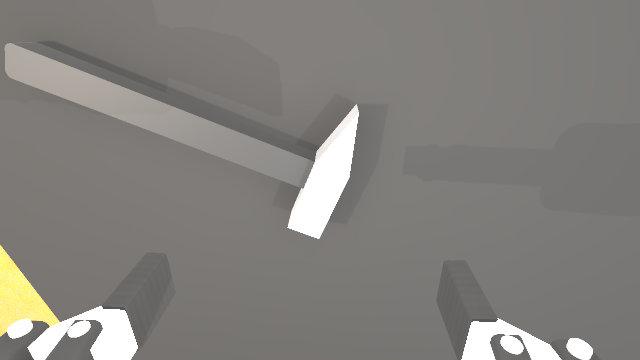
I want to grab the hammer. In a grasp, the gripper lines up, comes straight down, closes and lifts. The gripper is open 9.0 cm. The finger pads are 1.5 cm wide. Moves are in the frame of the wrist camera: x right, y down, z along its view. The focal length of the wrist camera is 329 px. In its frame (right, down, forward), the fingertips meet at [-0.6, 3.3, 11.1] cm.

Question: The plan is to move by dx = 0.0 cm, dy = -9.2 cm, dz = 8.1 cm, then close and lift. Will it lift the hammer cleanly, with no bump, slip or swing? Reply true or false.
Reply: false
